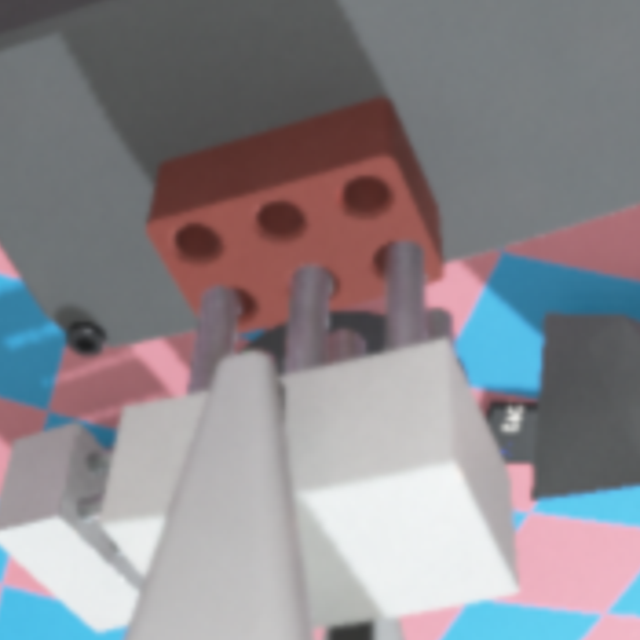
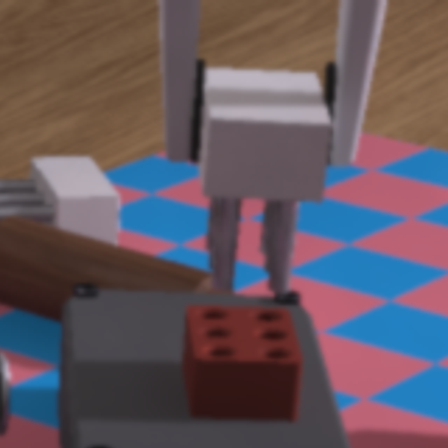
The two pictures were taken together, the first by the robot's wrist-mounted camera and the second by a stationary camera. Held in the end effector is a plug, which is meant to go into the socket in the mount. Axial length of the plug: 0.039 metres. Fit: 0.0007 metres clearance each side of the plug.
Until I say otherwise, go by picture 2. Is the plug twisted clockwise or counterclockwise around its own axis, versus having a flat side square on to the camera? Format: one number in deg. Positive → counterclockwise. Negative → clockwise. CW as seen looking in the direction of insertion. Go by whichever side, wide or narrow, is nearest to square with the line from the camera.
6
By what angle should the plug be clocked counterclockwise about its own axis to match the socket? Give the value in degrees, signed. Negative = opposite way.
1
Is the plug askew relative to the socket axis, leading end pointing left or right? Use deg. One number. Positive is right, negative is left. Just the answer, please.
-1
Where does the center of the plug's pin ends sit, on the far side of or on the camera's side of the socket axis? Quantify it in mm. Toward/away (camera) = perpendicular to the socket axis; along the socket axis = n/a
5 mm to the far side
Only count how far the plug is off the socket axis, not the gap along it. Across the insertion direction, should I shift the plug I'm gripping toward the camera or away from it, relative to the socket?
I should shift it toward the camera.
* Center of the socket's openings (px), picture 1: (296, 253)
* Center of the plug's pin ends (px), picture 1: (328, 311)
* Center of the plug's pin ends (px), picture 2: (246, 269)
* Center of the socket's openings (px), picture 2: (243, 332)
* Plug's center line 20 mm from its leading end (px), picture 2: (255, 180)
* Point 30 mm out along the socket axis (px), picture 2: (254, 199)
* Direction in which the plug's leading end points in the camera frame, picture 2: [-0.03, 0.88, 0.47]
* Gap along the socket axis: 13 mm
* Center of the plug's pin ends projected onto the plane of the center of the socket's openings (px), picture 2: (241, 325)
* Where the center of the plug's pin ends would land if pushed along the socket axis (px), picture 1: (330, 244)
